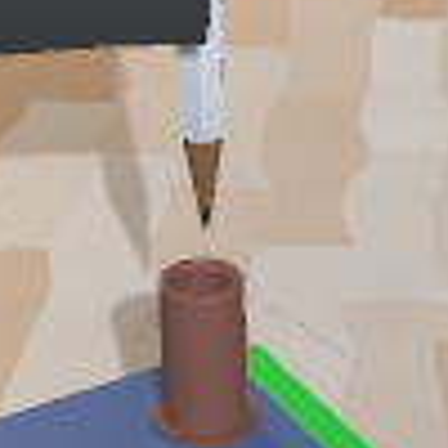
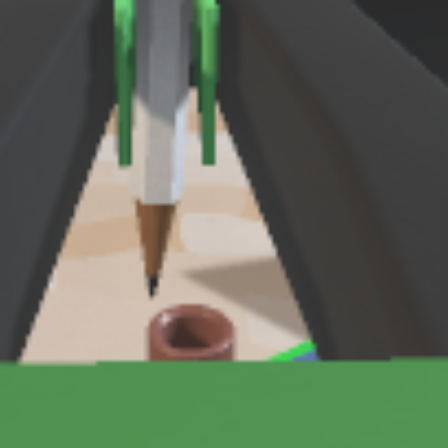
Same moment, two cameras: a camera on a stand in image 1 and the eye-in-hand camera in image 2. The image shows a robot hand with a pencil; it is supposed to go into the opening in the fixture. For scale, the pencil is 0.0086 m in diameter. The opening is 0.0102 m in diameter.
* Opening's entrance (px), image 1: (201, 278)
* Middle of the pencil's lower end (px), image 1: (205, 228)
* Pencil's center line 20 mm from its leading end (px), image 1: (202, 128)
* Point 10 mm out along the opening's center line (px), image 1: (199, 227)
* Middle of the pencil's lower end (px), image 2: (151, 296)
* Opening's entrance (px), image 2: (191, 328)
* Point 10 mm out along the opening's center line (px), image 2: (190, 277)
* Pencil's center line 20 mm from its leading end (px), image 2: (156, 190)
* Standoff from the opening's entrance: 0.6 cm
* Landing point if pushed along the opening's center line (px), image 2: (152, 326)
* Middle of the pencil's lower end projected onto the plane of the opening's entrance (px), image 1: (206, 258)
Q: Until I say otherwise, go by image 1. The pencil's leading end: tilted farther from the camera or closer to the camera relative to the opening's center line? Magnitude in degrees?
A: 3° farther
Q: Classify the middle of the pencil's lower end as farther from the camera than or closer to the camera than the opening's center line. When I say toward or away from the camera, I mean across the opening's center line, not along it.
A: Farther
